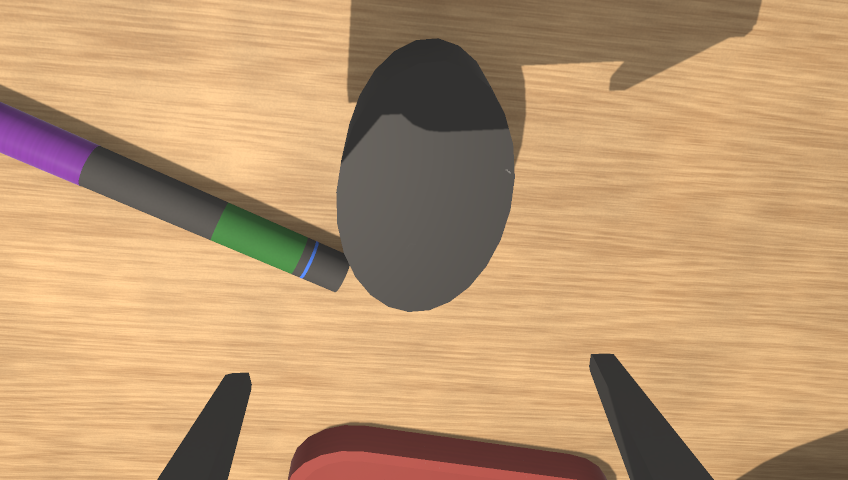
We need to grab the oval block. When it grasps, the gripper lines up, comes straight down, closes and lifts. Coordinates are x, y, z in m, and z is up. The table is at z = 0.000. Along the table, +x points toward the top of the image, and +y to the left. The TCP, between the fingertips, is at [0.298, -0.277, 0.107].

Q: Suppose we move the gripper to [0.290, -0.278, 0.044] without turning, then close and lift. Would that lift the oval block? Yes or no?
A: No

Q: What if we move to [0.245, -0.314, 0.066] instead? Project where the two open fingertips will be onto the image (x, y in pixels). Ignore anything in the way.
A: [411, 408] and [640, 396]
